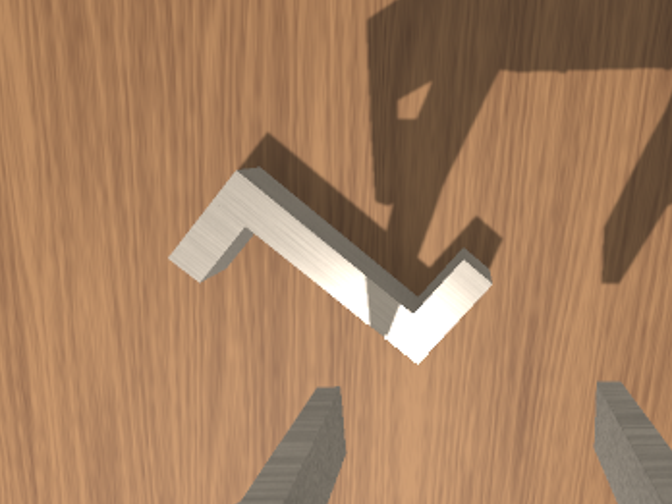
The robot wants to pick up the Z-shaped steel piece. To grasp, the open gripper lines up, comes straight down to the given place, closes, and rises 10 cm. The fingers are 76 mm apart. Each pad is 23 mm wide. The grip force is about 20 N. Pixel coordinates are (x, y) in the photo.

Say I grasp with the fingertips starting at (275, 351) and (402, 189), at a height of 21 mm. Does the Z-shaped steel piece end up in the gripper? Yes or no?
No
